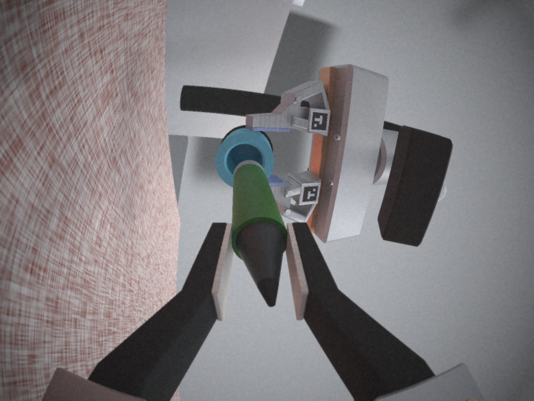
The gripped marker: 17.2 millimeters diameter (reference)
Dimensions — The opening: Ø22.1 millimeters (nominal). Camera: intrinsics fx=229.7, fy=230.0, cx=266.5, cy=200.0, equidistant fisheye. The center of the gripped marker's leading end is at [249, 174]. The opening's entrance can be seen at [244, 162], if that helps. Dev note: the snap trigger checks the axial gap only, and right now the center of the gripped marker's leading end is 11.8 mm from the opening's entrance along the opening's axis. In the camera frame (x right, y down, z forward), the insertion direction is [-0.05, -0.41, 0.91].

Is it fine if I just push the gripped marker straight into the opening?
No. Tilt the gripped marker's rear end 4° left, pivoting on its leading end. Shift the gripped marker 3.4 mm left and 3.6 mm toward the camera. Then push it straight in.

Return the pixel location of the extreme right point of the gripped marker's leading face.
[262, 175]

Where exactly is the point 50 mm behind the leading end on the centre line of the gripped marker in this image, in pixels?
[256, 217]

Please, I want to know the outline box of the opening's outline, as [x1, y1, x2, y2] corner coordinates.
[226, 144, 262, 179]

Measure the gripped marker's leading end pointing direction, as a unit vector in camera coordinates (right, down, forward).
[-0.12, -0.41, 0.90]

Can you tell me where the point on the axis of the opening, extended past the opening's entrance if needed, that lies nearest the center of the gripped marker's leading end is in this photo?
[243, 167]

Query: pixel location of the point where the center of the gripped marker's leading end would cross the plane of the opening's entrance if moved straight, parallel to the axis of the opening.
[249, 168]

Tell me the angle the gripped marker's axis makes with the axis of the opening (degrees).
4°
